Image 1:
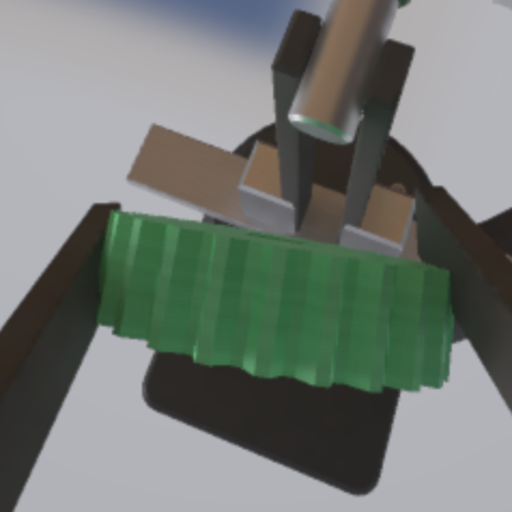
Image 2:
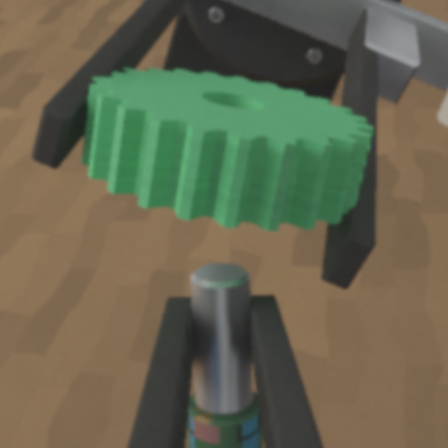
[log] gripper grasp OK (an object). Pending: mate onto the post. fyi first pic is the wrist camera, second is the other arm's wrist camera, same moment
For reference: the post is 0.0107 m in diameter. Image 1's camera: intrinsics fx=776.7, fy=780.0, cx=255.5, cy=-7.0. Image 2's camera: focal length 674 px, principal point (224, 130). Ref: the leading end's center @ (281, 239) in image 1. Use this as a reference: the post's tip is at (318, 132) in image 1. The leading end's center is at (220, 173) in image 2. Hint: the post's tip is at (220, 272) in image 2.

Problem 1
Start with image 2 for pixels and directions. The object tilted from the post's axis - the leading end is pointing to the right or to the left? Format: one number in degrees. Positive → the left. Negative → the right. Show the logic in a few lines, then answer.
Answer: Leading end at (220, 173)
10 mm back along its center line: (229, 120)
If it were straight, that would be at (218, 118)
The difference has a component of 10.9 px to the right
At about 5.64 px/mm, that's 10.9 / 5.64 = 1.9 mm
Its tail end leans asin(1.9 / 10) = 11° that way, so its leading end points to the left
Final answer: 11

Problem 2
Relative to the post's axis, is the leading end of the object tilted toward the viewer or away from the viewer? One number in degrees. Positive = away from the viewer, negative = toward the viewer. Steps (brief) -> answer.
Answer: Leading end at (220, 173)
10 mm back along its center line: (229, 120)
If it were straight, that would be at (218, 118)
The difference has a component of 0.8 px toward the viewer
At about 0.85 px/mm, that's 0.8 / 0.85 = 0.9 mm
Its tail end leans asin(0.9 / 10) = 5° that way, so its leading end points away from the viewer
Final answer: 5

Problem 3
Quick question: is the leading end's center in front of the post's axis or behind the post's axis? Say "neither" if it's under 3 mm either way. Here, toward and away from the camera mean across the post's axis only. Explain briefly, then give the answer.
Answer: Image 2: leading end at (220, 173), post at (220, 272)
Image 1: leading end at (281, 239), post at (318, 132)
Let g be the gap along the axis, d the offset away from image 2's camera, and s the offset to the right in image 2
s ≈ 0.5 mm
In image 2 it looks 17.5 mm out along the axis: 0.93 g + 0.37 d = 17.5
In image 1 it looks 16.0 mm out along the axis: 0.98 g - 0.18 d - 0.02 s = 16.0
Solving: g = 17.1 mm, d = 4.3 mm
Final answer: behind
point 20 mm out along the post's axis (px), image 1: (273, 259)
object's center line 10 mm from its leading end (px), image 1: (270, 313)
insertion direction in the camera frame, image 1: [0.36, -0.88, 0.31]
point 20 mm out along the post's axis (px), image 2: (216, 162)
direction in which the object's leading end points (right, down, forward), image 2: [-0.17, 0.95, 0.25]
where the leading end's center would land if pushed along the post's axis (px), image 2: (222, 263)
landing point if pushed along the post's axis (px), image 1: (321, 128)
